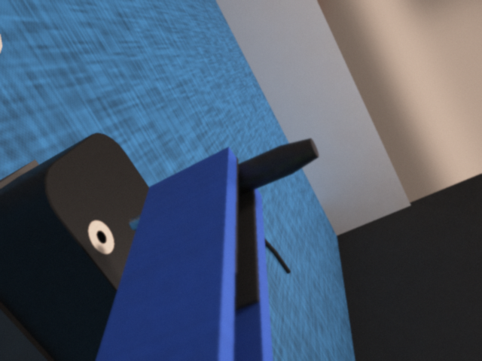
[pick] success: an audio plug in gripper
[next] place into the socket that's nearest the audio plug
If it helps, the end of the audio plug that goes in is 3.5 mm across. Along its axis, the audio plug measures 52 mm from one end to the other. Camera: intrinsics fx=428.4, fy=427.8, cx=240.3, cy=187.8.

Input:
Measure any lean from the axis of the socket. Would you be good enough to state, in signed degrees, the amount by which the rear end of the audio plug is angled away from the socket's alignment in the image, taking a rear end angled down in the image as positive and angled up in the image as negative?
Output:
+2°

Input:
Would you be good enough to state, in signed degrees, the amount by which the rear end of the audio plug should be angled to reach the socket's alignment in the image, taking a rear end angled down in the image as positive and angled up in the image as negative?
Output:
-2°

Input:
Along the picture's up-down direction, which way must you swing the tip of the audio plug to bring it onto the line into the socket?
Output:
Downward

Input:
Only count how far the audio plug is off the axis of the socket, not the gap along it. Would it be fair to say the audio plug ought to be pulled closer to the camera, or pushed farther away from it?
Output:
pushed

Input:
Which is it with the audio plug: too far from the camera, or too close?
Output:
Too close to the camera, 2 mm.

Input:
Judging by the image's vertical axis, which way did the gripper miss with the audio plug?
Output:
Down

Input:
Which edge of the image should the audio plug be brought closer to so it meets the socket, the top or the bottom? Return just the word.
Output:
top

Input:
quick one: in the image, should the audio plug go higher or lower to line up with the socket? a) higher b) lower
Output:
a

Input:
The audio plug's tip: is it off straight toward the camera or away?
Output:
Away, by 5°.

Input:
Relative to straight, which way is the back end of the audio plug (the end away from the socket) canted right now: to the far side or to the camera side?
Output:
Camera side
